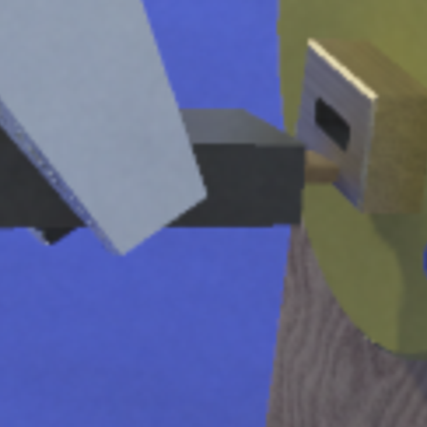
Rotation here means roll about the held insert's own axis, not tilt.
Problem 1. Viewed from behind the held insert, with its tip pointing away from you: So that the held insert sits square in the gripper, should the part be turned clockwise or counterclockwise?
Counterclockwise
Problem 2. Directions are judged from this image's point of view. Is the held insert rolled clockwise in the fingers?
Yes
